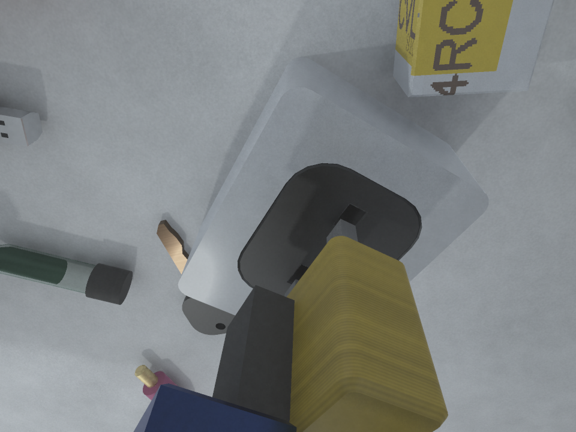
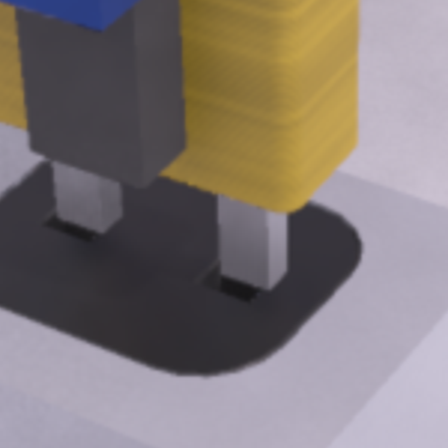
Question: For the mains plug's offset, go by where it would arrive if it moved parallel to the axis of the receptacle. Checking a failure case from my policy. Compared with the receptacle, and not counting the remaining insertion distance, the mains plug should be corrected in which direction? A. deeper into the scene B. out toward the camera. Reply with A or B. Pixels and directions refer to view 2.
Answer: A
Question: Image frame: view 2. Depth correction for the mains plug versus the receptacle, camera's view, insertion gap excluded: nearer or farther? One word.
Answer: farther
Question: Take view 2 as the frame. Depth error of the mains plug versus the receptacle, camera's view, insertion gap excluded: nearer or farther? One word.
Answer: nearer
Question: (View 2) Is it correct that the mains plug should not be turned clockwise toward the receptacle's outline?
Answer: No
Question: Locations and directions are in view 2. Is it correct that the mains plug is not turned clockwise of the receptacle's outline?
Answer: Yes
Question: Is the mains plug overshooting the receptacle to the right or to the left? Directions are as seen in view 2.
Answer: right
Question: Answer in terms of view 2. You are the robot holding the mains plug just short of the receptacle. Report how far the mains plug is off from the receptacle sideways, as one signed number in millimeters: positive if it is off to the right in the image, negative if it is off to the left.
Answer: +2 mm
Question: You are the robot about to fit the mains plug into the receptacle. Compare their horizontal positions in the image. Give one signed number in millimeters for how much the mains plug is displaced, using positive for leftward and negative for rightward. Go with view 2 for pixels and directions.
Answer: -2 mm
